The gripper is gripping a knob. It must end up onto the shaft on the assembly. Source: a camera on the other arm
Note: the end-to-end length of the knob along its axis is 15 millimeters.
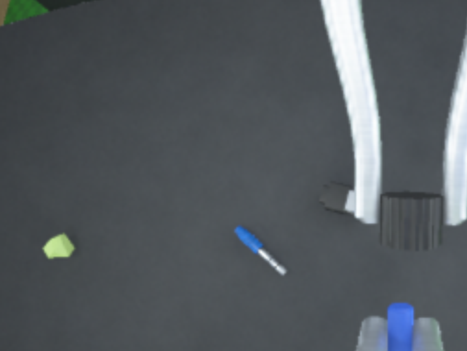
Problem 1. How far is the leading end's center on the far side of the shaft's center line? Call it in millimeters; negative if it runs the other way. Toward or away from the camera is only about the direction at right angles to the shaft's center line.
18.5

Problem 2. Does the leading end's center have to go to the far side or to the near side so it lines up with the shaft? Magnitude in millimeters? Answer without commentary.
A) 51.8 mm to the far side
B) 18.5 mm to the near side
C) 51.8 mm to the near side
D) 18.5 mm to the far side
B
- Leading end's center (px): (410, 243)
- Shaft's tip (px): (400, 306)
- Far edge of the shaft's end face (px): (400, 302)
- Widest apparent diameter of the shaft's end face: 20 px
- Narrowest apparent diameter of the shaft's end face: 7 px
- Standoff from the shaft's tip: 13.2 mm
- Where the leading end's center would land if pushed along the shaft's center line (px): (410, 285)
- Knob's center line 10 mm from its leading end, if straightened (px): (411, 210)
